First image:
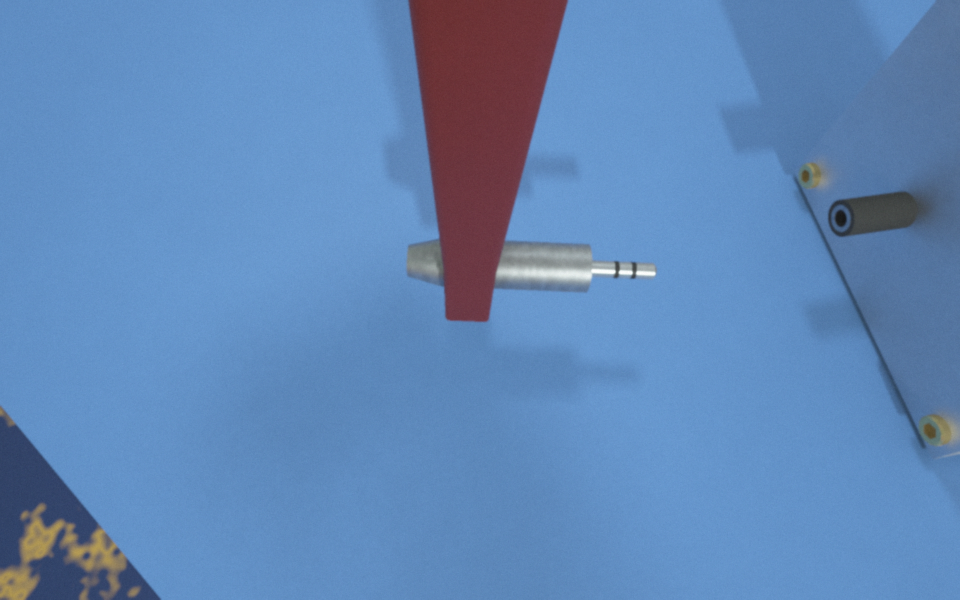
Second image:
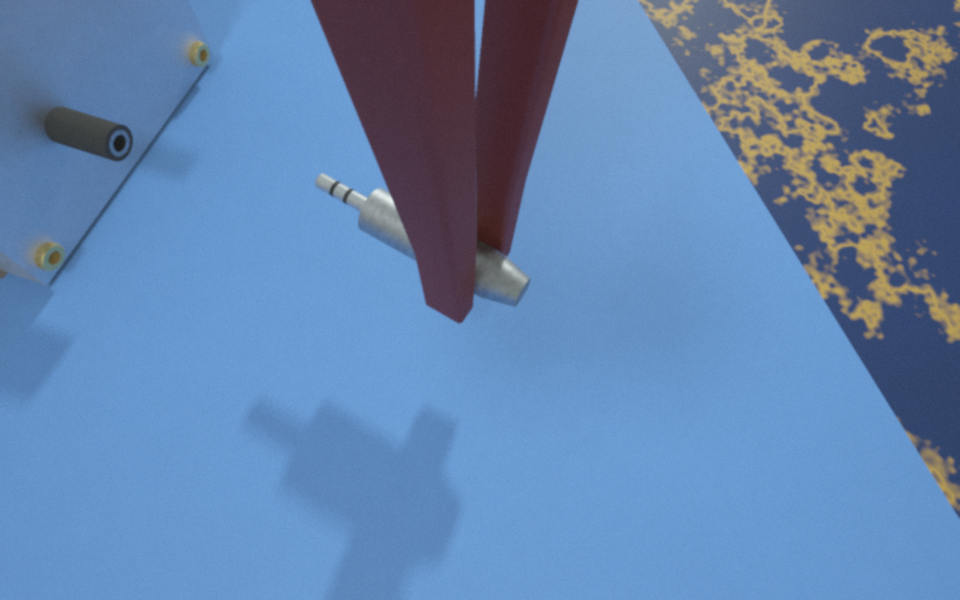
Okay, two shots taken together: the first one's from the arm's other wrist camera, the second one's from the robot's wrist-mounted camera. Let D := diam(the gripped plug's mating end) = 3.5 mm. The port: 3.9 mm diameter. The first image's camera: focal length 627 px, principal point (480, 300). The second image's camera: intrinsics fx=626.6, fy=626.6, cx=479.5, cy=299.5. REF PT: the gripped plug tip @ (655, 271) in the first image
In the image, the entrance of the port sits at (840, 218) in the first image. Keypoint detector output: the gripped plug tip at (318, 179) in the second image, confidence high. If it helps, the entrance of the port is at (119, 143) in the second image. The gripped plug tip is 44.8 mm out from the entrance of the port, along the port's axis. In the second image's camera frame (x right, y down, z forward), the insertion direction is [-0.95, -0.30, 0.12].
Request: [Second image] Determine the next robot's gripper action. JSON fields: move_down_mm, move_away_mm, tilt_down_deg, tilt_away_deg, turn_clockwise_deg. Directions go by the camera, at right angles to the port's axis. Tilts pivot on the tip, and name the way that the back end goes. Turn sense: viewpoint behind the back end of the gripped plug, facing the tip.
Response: {"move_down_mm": 5.2, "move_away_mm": -3.1, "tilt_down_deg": -11, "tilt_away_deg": 5, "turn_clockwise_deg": 0}

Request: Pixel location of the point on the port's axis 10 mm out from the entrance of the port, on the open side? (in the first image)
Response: (798, 224)

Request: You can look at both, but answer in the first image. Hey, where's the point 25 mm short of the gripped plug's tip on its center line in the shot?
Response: (533, 266)

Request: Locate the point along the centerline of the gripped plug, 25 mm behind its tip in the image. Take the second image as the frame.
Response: (415, 233)

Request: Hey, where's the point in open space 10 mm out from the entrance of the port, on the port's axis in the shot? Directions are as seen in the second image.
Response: (159, 155)

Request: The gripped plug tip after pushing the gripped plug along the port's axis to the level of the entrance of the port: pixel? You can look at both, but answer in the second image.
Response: (135, 123)

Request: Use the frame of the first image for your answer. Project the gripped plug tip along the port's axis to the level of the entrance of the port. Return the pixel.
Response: (852, 242)
